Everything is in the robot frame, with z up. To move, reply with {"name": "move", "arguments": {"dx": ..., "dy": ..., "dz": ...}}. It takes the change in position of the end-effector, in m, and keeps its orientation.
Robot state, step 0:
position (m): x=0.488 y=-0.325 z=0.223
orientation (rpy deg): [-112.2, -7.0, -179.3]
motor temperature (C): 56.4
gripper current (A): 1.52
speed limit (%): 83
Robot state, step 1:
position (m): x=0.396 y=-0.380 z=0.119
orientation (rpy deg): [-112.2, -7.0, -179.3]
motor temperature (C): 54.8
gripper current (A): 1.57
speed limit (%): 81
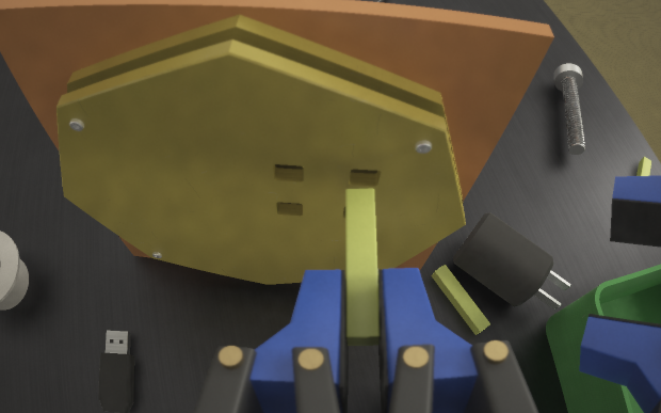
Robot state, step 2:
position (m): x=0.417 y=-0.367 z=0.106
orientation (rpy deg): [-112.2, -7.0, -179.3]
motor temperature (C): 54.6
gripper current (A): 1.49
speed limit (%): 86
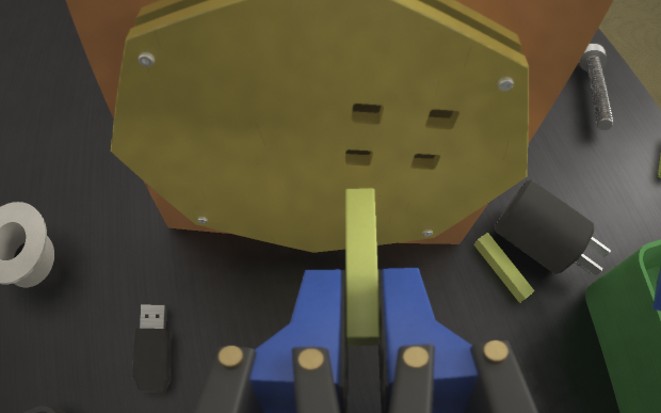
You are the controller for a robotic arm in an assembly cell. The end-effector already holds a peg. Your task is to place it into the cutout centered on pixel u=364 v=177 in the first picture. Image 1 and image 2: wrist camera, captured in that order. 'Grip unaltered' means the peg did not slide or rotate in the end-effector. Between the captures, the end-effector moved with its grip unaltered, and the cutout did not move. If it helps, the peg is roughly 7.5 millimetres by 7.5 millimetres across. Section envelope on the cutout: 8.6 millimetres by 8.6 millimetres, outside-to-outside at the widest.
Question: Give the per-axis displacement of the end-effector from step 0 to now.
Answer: x=-0.071 y=-0.042 z=-0.117
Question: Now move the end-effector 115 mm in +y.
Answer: {"name": "move", "arguments": {"dx": 0.000, "dy": 0.115, "dz": 0.000}}
